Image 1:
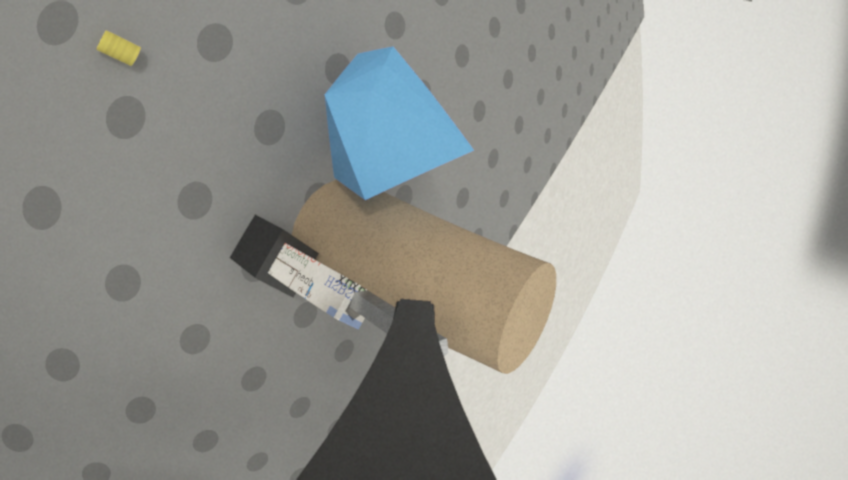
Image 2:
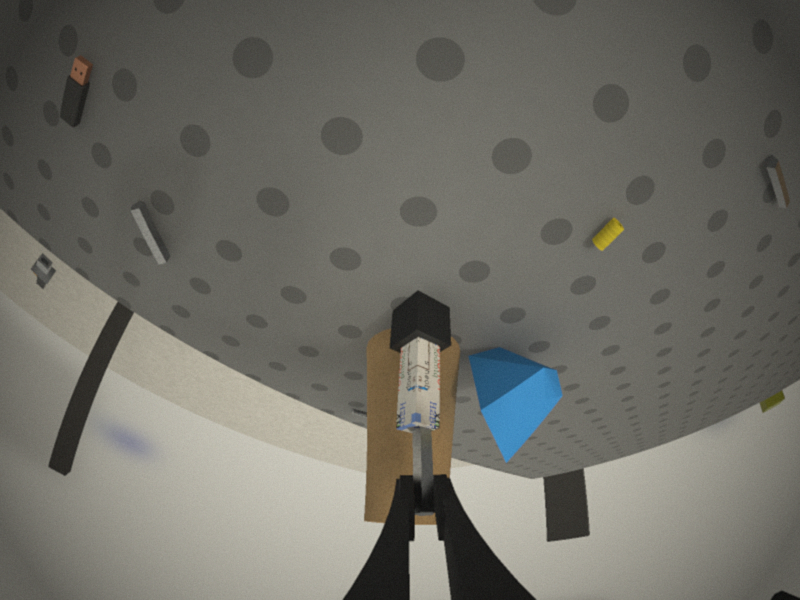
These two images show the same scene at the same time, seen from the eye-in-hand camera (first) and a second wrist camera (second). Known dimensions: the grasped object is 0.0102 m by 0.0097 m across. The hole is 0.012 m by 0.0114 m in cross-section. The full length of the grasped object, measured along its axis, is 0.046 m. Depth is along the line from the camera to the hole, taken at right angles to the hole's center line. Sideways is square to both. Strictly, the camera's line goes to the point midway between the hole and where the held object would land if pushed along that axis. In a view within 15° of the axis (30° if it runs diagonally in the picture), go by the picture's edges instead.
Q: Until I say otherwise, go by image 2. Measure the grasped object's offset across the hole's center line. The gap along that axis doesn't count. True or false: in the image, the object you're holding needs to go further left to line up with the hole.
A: True
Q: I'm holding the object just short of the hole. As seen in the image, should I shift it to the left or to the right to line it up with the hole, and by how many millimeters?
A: To the left, 2.7 mm
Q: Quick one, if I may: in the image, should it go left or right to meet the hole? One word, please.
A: left
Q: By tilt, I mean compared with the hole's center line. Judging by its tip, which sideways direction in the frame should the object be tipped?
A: Right
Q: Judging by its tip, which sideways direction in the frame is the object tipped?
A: Left
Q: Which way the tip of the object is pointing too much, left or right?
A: It points too much to the left.
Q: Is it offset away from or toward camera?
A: Away
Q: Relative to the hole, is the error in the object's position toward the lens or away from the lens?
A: Away from the lens
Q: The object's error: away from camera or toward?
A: Away from the camera.
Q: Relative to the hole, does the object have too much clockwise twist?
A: No.
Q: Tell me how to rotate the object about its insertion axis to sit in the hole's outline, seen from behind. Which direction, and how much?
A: Clockwise, 16 degrees
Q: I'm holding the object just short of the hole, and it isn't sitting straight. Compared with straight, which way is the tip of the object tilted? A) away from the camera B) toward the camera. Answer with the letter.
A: A
